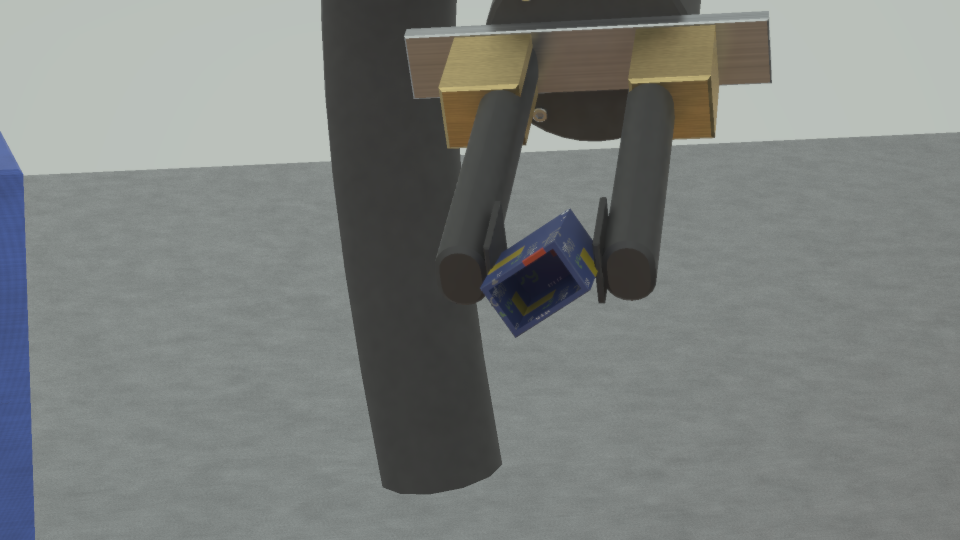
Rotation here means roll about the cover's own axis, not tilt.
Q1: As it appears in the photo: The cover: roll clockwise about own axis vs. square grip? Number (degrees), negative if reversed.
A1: -31

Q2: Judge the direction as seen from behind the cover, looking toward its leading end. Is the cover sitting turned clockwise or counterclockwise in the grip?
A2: Clockwise

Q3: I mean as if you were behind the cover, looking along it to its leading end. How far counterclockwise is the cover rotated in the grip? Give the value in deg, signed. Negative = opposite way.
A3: -31

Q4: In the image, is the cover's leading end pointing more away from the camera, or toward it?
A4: Toward
